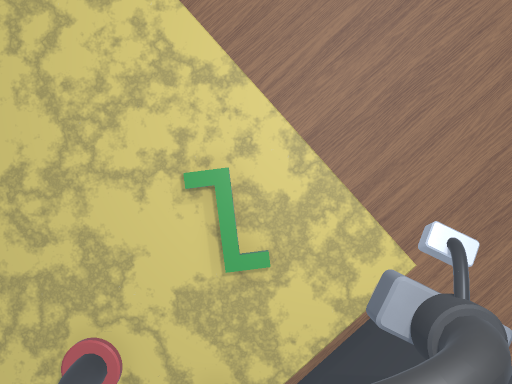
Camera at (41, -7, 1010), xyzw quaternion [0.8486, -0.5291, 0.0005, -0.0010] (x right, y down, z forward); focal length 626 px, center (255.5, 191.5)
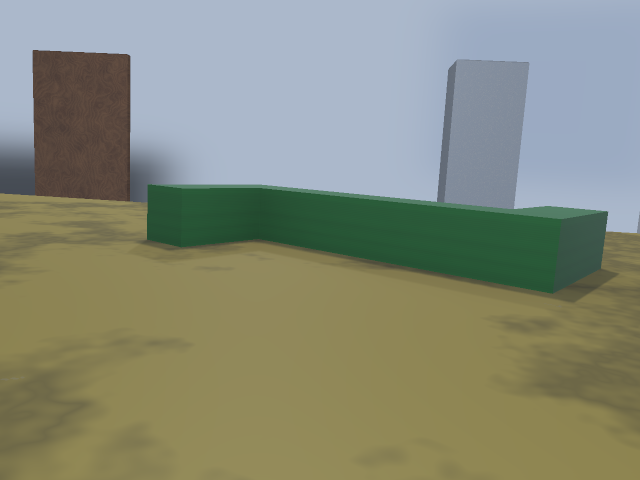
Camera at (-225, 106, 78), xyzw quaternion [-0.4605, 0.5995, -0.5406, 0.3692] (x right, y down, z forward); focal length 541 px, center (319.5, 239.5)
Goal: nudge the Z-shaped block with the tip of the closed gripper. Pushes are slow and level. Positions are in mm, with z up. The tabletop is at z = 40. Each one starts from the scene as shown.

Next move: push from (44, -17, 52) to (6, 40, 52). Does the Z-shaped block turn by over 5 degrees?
Yes.

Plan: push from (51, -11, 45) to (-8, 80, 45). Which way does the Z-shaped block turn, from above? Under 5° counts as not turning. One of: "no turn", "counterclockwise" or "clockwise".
counterclockwise
